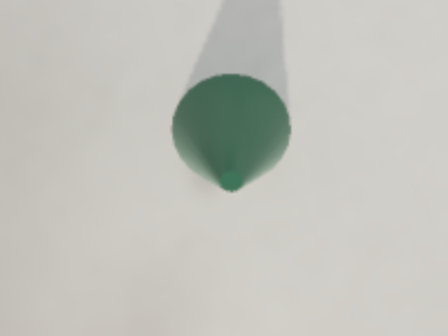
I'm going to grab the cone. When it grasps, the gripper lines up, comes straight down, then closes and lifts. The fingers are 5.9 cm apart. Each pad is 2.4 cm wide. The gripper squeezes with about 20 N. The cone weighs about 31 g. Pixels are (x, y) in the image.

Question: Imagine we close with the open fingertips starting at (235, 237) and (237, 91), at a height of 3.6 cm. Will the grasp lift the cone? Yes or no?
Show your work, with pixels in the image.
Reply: Way in: clear.
The fingers overlap it by 1.2 cm from their tips.
Width at the pads: 1.7 cm
Once gripped, the pads press on it about 25° from head-on.
Weight: about 31 g
Center of mass: (231, 144), 0.0 cm horizontally from the middle of where it's gripped
The pads can hold that.
Answer: Yes
